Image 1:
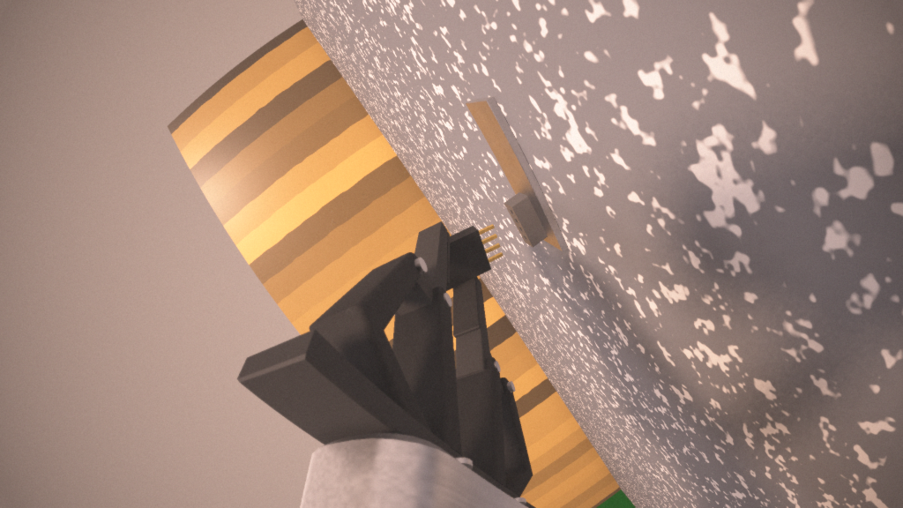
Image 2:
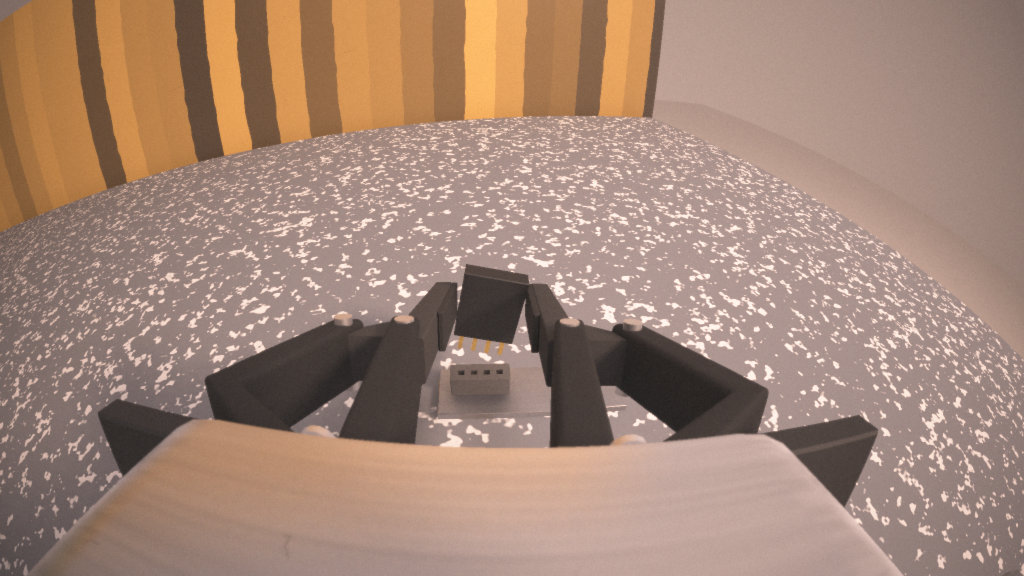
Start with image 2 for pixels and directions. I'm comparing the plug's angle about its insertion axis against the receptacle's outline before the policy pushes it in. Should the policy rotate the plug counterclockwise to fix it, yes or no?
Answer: Yes.

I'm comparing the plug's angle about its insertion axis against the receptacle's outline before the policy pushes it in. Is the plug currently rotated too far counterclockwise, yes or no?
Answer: No.

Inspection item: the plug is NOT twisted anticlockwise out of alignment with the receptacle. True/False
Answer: True

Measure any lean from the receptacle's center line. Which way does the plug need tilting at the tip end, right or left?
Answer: Right
